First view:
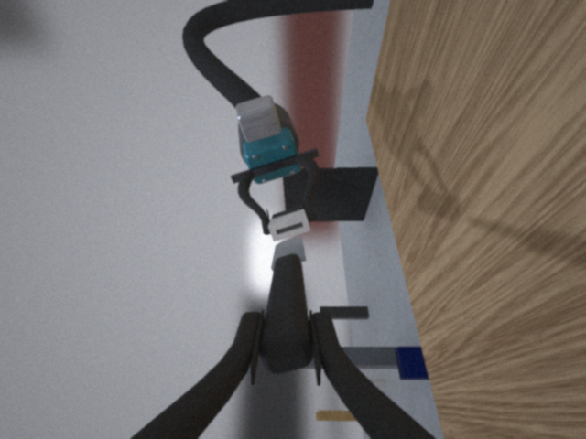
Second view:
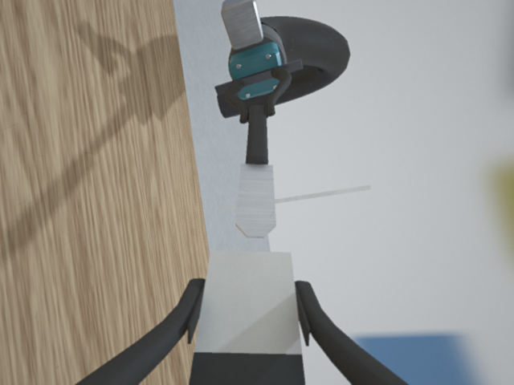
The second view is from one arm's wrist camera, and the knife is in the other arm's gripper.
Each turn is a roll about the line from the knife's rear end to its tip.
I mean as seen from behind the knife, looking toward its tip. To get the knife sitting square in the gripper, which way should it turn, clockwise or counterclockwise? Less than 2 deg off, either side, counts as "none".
Clockwise

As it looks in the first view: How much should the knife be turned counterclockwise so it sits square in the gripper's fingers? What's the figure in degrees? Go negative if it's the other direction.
-18.2
